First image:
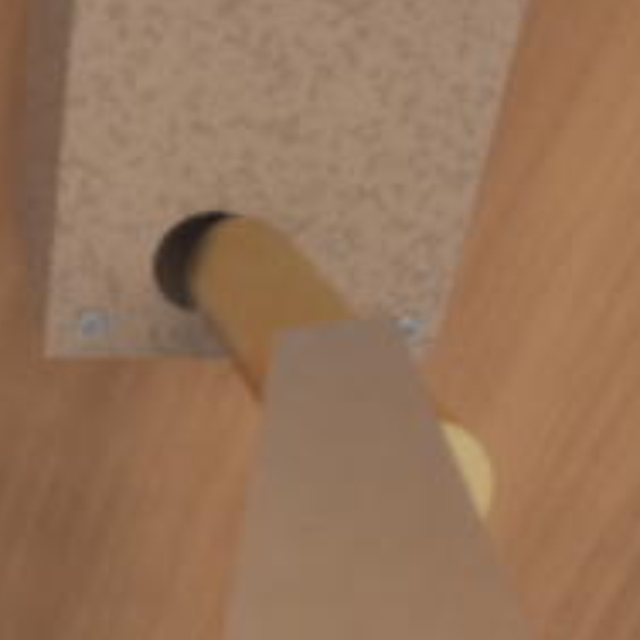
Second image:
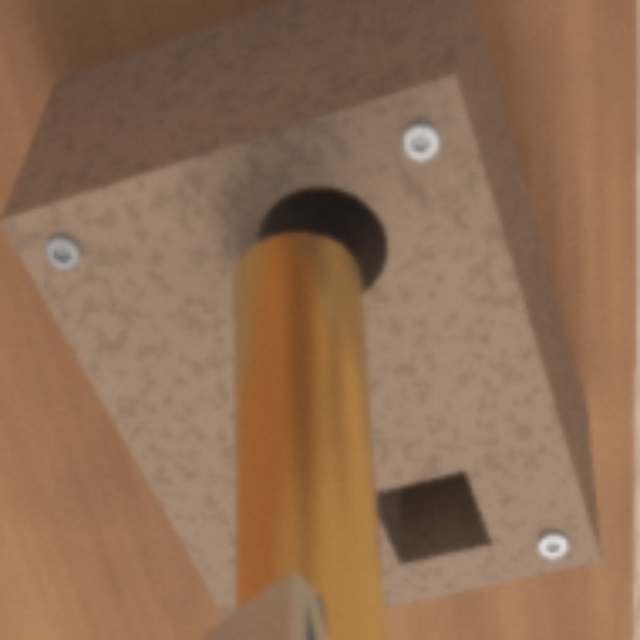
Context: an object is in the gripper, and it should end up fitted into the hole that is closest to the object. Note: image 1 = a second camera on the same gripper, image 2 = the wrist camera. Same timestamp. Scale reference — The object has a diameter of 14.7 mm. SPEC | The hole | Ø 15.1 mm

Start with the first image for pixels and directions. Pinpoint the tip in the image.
(242, 273)
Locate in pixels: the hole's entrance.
(210, 263)
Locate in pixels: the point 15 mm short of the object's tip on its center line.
(271, 310)
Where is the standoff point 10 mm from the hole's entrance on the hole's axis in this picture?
(227, 304)
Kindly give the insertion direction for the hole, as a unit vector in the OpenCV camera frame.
[-0.28, -0.61, 0.74]
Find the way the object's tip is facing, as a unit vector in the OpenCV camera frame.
[-0.29, -0.41, 0.86]
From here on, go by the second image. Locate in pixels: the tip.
(297, 282)
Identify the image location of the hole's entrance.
(322, 247)
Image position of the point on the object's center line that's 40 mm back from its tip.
(309, 569)
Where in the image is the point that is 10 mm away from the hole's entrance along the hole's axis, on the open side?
(316, 296)
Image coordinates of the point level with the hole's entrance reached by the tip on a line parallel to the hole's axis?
(300, 263)
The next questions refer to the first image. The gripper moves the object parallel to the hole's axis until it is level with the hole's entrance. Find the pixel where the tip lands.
(235, 257)
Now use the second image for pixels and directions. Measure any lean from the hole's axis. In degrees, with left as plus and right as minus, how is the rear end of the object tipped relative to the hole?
-7.2°
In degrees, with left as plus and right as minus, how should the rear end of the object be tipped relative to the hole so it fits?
+7.2°
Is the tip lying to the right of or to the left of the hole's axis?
Left
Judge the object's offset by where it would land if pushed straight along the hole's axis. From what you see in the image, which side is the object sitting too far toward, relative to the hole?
The left
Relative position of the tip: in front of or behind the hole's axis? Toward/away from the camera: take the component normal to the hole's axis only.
Behind
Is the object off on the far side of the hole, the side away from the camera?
Yes
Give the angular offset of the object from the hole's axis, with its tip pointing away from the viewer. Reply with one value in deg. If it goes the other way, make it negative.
-11.3
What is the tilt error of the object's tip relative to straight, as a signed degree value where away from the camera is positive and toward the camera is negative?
-11.3°
